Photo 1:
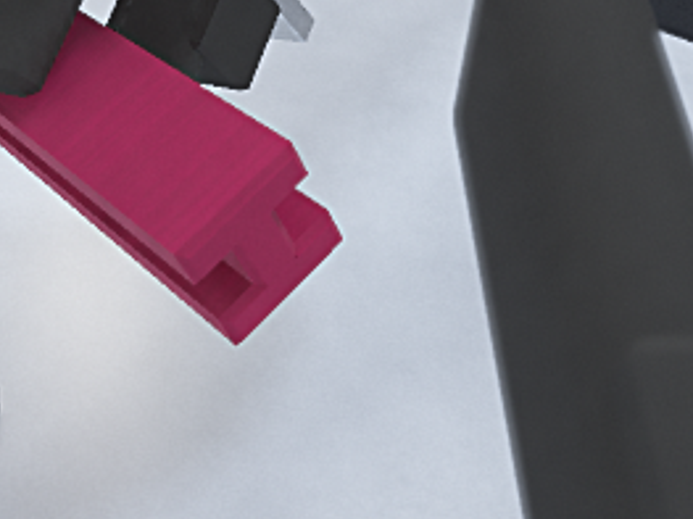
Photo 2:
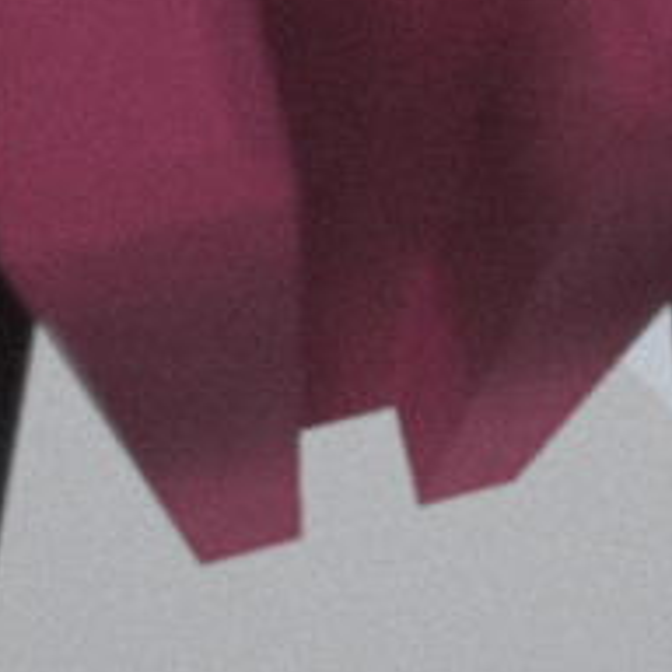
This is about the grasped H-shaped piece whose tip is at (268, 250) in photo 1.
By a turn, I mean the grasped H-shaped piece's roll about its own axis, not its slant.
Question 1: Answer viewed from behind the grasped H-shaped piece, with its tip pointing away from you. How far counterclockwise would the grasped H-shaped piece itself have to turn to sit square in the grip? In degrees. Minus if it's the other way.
-14
